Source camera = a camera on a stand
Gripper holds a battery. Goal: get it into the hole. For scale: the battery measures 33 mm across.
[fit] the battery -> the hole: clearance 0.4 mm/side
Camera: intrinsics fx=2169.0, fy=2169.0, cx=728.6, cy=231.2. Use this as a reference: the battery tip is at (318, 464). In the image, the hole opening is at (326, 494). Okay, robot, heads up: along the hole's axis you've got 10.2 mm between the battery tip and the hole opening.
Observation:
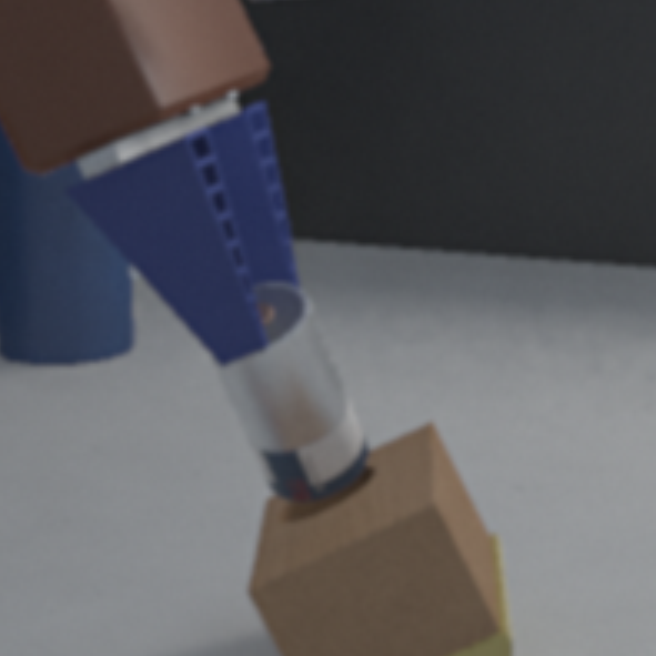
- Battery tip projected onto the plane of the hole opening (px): (332, 492)
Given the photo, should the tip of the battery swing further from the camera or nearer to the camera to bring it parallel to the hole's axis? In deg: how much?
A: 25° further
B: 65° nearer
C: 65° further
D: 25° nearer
D
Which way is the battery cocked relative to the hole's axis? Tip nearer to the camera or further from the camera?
Further
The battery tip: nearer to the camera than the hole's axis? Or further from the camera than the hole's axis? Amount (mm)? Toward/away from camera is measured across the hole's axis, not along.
Can't tell exactly from this view: somewhere between 14 mm nearer and 3 mm further. A closer look or another angle would help.
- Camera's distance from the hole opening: 69.8 cm
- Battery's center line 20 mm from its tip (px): (298, 418)
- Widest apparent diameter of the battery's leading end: 108 px
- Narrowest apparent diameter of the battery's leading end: 67 px
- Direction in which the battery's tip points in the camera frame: [0.19, 0.77, 0.60]
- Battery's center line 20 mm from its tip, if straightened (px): (289, 409)
